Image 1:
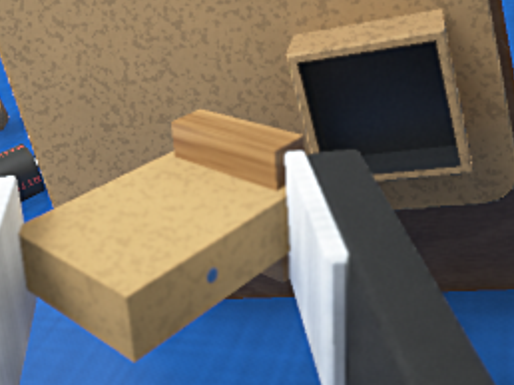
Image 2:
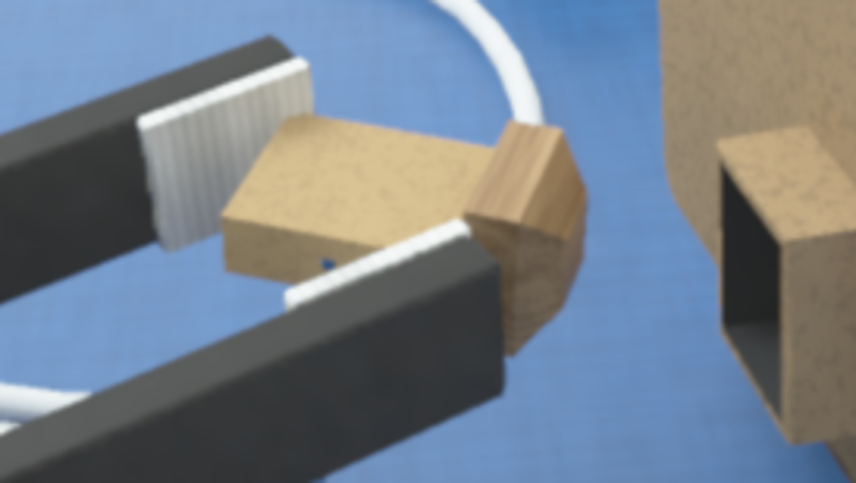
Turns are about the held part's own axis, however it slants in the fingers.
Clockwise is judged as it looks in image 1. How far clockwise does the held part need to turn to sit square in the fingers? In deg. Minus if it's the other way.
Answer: 1

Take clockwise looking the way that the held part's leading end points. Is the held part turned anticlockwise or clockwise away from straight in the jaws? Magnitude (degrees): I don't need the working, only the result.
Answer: Anticlockwise, 1°
